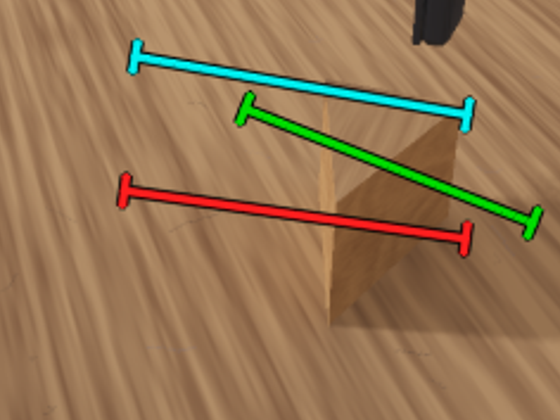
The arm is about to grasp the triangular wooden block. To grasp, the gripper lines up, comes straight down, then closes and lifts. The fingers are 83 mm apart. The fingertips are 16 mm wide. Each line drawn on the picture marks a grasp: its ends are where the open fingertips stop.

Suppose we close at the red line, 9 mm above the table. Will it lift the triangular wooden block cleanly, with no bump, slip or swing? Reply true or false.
true
